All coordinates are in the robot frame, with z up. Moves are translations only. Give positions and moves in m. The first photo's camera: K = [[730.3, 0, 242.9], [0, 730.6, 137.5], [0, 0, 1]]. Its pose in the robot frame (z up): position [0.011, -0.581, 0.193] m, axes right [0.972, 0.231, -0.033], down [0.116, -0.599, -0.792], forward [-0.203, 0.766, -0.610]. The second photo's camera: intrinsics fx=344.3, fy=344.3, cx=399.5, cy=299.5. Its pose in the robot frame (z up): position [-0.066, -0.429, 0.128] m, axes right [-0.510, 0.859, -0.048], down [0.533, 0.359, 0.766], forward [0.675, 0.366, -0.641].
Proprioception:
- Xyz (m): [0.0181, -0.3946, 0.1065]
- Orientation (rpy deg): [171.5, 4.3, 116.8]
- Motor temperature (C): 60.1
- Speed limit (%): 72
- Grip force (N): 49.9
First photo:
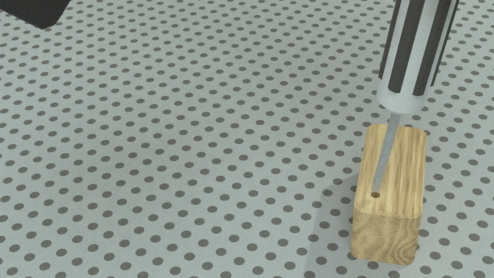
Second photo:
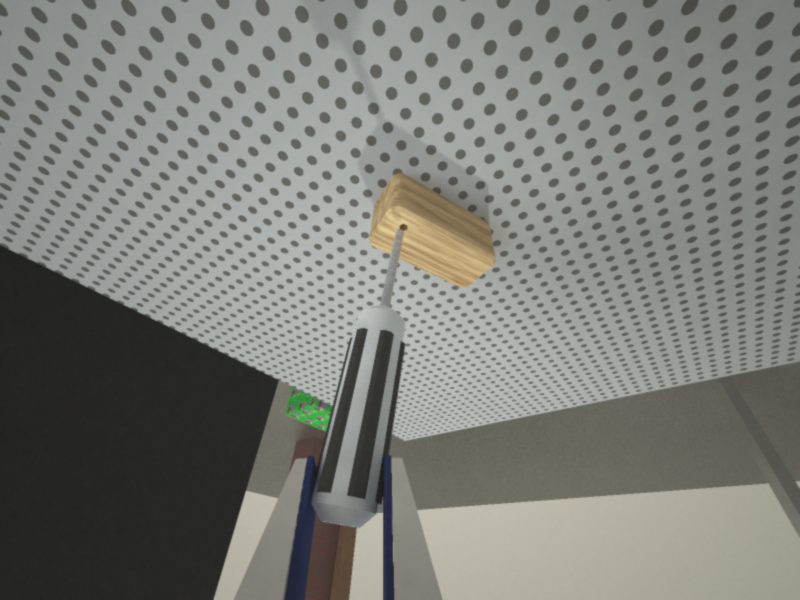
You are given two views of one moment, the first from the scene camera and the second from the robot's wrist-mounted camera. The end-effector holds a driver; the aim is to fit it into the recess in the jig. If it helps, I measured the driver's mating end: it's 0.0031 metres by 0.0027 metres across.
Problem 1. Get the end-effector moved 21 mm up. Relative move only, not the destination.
[0.0000, 0.0000, 0.0210]

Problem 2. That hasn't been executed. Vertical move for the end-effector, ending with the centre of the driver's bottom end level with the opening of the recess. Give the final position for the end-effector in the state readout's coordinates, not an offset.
[0.0181, -0.3946, 0.1029]

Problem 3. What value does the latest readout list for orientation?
[171.5, 4.3, 116.8]
